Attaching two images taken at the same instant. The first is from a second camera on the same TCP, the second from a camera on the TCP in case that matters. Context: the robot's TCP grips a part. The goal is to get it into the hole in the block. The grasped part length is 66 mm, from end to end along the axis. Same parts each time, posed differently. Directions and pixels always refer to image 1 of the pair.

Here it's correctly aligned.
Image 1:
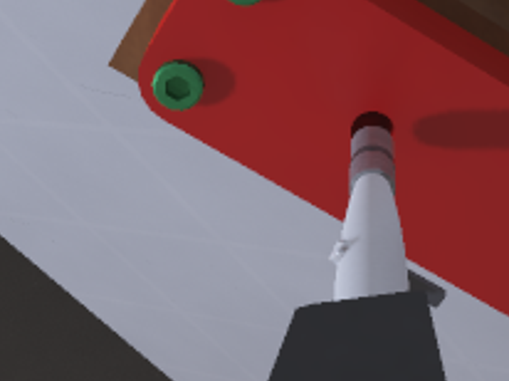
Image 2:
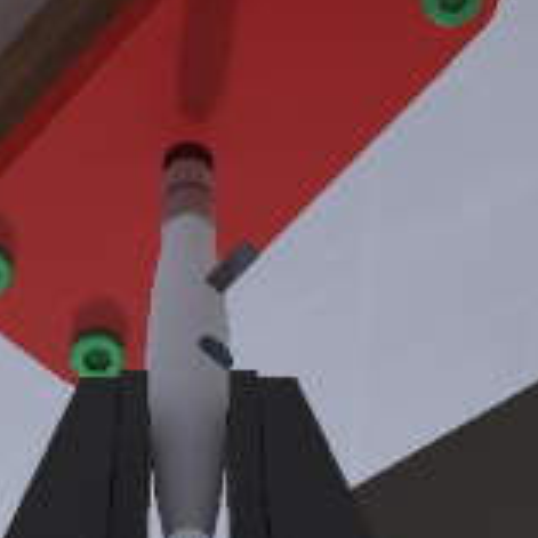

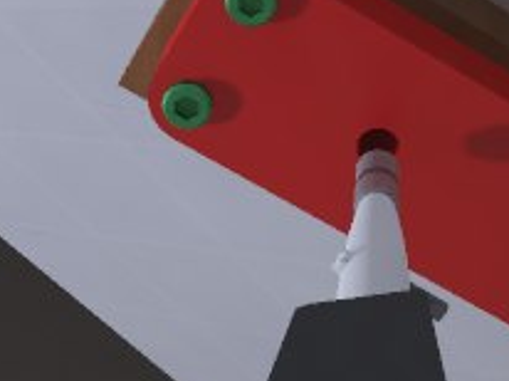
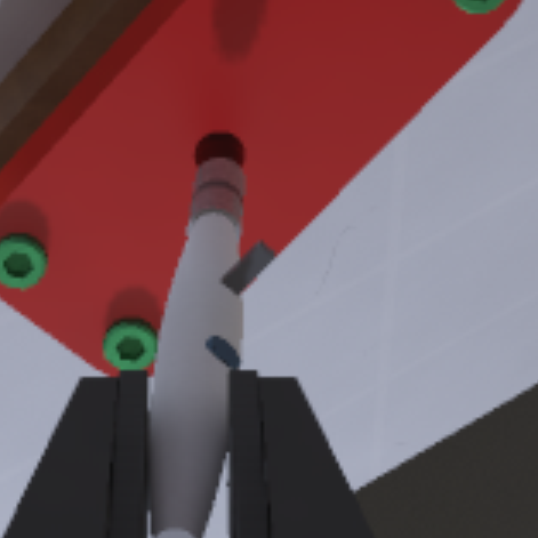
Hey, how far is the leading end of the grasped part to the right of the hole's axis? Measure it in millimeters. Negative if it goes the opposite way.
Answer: 0.0
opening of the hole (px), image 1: (378, 147)
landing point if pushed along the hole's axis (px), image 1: (377, 147)

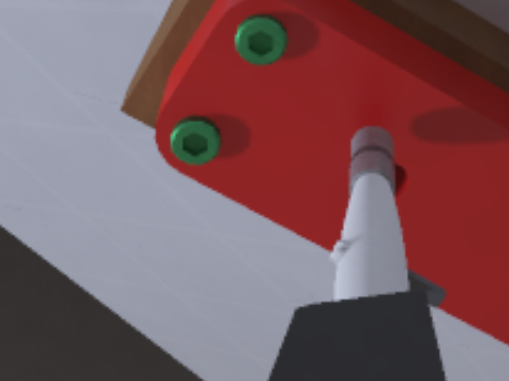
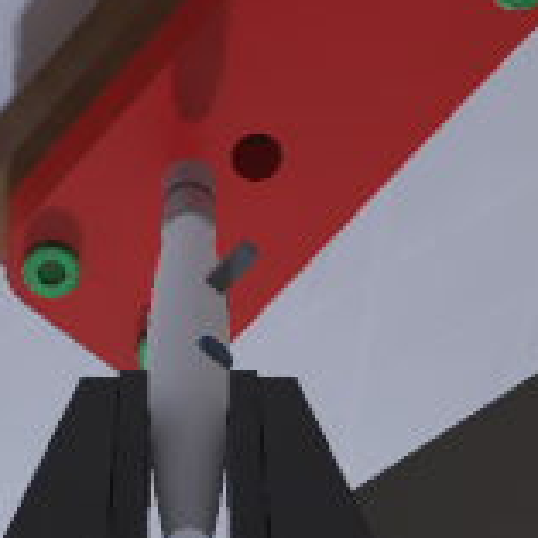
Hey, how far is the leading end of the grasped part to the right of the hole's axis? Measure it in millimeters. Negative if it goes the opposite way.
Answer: -1.4
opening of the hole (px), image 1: (386, 180)
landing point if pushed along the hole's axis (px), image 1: (371, 130)

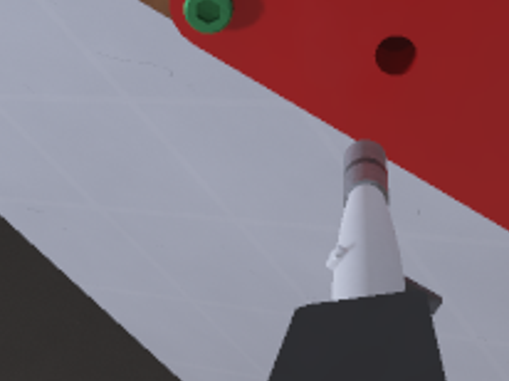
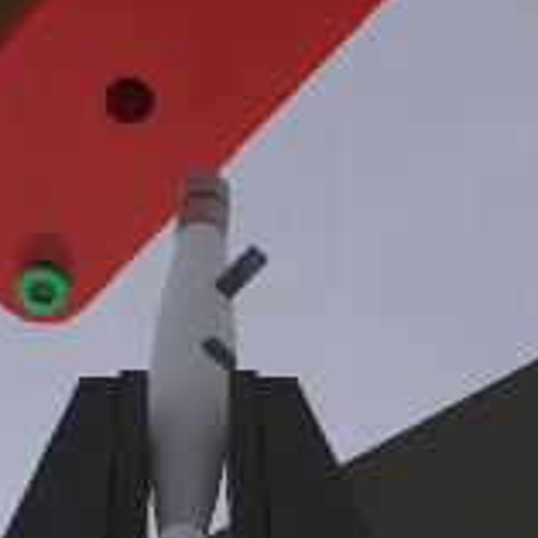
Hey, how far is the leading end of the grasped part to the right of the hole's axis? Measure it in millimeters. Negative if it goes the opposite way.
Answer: -4.4
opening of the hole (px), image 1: (396, 55)
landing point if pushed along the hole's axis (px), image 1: (365, 123)
